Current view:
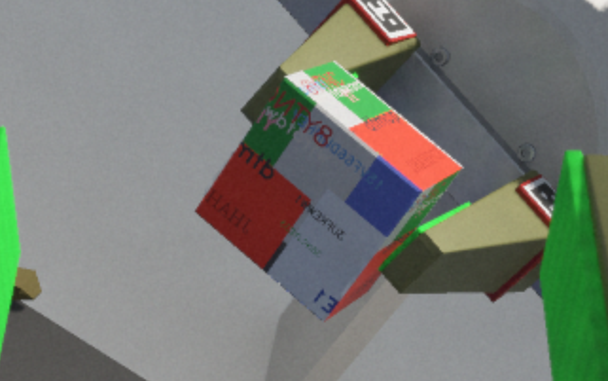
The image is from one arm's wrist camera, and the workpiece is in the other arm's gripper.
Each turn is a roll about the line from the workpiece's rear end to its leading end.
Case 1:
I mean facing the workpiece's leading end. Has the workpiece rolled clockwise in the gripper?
no

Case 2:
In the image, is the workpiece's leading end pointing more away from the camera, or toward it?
toward

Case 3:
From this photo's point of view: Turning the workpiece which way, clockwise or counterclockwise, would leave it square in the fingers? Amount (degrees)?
8 degrees clockwise
